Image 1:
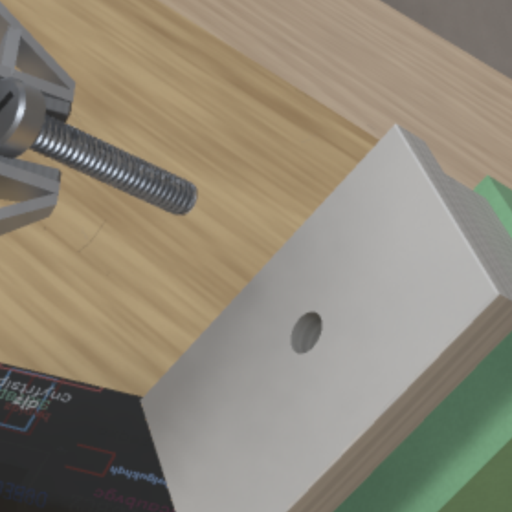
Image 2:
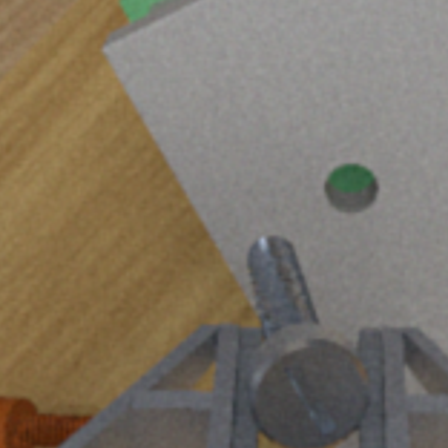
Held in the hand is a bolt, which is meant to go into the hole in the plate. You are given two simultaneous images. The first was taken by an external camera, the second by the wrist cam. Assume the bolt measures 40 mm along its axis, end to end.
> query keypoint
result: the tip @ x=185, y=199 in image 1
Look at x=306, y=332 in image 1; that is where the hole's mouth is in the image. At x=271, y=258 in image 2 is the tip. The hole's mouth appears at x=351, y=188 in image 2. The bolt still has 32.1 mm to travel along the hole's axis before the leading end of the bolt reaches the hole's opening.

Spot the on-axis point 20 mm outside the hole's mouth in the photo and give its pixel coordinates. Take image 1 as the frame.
x=219, y=289
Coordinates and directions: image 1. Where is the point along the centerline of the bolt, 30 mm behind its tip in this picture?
x=46, y=135
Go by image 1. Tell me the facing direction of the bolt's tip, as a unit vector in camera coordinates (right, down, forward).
[0.62, 0.37, 0.69]
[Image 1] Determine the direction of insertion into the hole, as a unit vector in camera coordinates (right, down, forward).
[0.69, 0.44, 0.57]
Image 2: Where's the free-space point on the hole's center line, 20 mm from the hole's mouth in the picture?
x=354, y=247
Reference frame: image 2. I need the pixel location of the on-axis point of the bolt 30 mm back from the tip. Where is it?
x=299, y=356
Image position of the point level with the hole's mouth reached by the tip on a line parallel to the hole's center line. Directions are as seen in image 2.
x=279, y=161
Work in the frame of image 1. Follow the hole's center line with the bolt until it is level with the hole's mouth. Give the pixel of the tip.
x=324, y=273
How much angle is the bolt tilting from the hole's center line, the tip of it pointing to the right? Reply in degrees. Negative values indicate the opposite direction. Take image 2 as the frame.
-7
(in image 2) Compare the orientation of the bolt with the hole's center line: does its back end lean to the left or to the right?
right
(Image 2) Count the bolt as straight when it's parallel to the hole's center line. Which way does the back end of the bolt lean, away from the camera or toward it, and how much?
Toward the camera, 6 degrees.
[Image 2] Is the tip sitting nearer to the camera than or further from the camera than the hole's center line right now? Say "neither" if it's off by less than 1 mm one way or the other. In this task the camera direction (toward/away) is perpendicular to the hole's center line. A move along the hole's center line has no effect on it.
nearer
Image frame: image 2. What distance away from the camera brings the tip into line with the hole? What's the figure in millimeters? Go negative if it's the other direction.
+3.9
